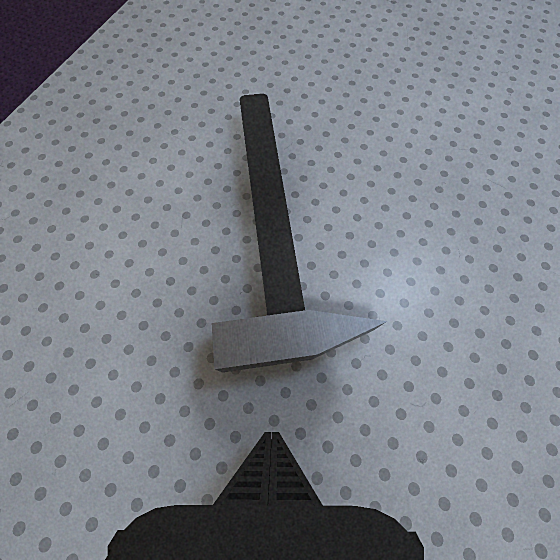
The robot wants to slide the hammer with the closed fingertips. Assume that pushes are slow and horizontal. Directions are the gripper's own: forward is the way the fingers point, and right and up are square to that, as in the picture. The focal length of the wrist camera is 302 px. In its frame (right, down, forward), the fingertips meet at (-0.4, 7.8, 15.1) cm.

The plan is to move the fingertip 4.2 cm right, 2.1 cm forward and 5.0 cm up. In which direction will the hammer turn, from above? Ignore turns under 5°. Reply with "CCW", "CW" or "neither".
CCW

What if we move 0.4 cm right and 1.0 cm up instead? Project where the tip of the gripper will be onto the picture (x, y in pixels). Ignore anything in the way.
(279, 416)
